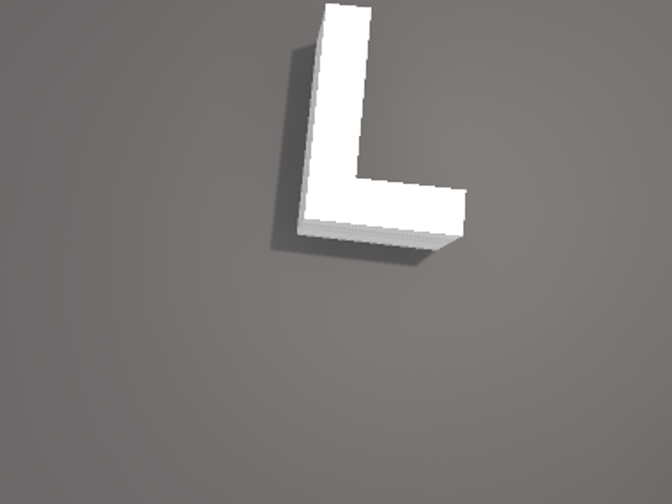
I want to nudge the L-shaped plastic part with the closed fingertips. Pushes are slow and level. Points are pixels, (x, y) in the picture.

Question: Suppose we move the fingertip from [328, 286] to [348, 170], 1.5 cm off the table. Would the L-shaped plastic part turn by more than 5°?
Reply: No
